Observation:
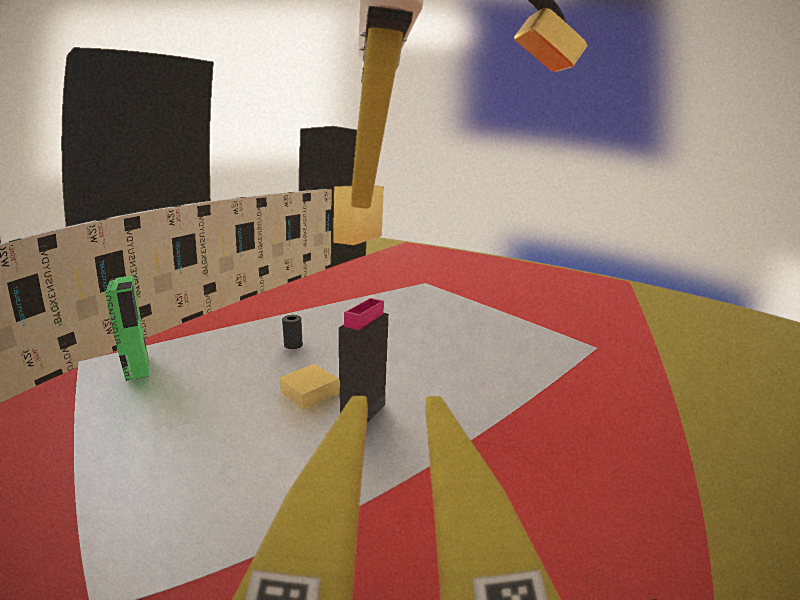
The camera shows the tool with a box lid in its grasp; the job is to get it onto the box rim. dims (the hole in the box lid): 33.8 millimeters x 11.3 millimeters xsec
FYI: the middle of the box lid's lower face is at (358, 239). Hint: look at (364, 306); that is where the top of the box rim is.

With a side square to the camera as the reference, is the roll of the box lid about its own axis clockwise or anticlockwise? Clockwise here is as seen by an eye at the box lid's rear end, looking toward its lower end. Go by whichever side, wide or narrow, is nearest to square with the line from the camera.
Clockwise
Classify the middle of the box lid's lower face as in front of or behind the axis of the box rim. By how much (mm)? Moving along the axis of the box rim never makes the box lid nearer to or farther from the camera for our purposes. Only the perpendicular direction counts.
Behind, 1.3 mm
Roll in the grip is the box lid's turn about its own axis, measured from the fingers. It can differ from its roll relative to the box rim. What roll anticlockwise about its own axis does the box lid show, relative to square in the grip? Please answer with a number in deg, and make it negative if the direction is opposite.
-30
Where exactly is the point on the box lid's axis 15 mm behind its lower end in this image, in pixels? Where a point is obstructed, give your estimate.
(359, 215)
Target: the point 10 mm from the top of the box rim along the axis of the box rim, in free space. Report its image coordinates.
(365, 291)
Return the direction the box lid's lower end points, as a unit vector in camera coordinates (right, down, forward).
[-0.05, 0.94, 0.34]
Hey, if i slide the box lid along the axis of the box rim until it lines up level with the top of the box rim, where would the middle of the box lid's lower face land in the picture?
(357, 305)
